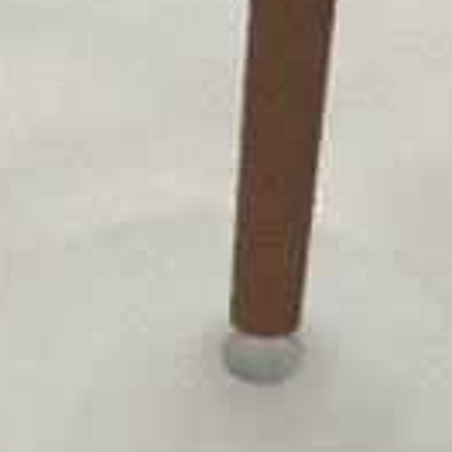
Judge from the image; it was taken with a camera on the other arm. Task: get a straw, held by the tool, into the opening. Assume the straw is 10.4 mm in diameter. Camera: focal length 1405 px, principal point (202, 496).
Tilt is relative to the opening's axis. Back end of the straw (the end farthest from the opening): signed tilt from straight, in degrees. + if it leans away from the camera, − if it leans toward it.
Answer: 7°
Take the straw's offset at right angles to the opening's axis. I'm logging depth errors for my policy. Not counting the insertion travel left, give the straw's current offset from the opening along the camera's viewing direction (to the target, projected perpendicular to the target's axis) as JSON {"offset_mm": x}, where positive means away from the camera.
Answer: {"offset_mm": 6.5}
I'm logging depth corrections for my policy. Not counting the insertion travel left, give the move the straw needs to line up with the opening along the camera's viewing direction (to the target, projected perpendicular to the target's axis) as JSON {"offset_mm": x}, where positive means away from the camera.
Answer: {"offset_mm": -6.5}
